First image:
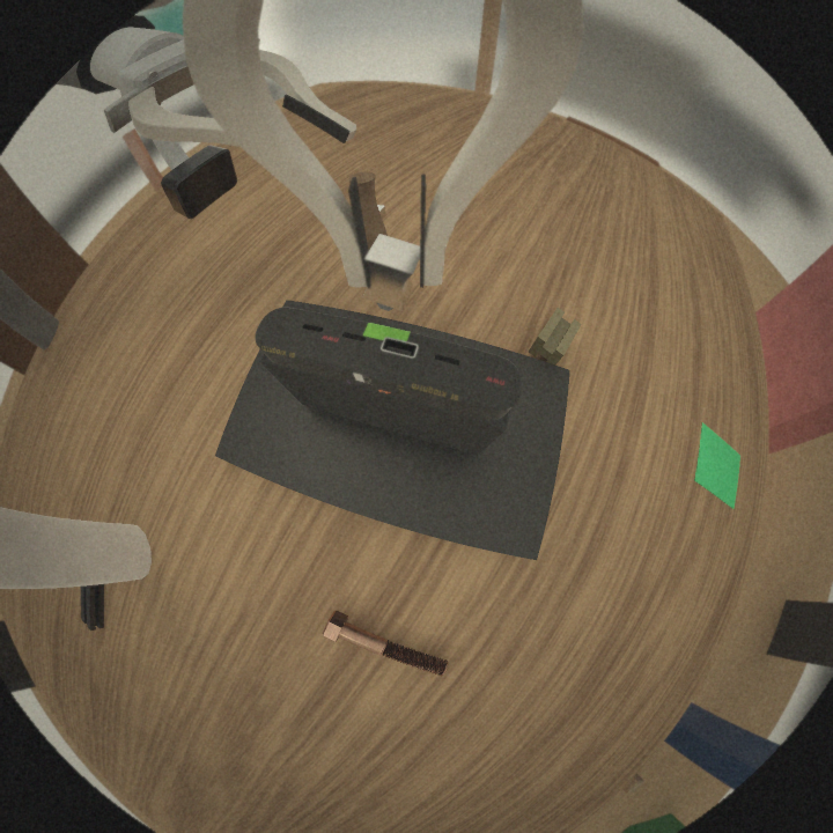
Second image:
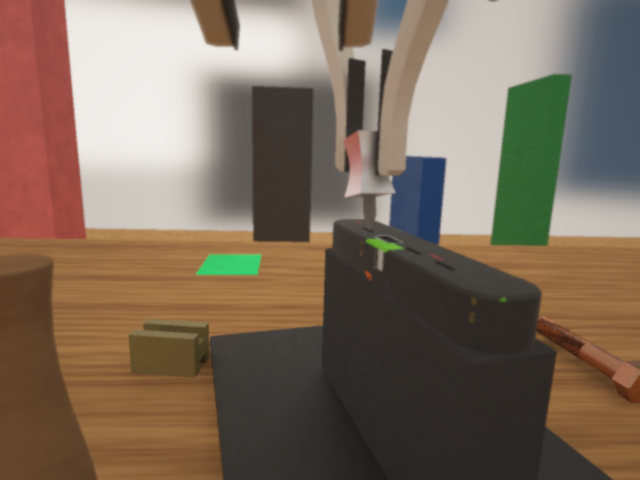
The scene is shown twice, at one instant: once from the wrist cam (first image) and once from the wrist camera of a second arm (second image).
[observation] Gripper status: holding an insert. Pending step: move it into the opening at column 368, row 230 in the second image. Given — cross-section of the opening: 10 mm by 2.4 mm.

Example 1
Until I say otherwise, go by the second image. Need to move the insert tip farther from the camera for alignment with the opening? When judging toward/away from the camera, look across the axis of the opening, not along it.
Yes
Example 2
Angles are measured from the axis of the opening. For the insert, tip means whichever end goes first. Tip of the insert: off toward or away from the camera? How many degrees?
Toward, 10.3°
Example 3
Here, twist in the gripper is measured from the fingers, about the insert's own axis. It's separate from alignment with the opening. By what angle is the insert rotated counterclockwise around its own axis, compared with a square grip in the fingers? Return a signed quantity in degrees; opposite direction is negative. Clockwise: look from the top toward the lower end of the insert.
-16.7
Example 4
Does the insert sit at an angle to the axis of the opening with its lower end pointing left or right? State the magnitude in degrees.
Right, 4.8°
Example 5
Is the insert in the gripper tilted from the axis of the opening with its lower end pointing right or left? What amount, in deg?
Right, 4.8°
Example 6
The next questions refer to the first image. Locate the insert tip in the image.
(384, 309)
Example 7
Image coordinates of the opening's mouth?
(447, 359)
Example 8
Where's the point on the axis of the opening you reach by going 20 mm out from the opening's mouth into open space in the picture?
(453, 331)
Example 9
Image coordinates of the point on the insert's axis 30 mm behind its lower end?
(394, 257)
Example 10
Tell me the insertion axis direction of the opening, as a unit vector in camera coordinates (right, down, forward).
[0.00, 0.29, 0.96]
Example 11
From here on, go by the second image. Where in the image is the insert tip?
(370, 229)
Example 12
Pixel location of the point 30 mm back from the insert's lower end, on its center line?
(367, 142)
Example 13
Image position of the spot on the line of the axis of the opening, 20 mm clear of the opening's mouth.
(370, 182)
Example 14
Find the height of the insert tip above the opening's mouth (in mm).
6 mm
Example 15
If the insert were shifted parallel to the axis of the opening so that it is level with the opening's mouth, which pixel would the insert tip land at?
(369, 246)
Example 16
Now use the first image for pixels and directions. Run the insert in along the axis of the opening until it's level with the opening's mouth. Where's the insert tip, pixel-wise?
(385, 317)
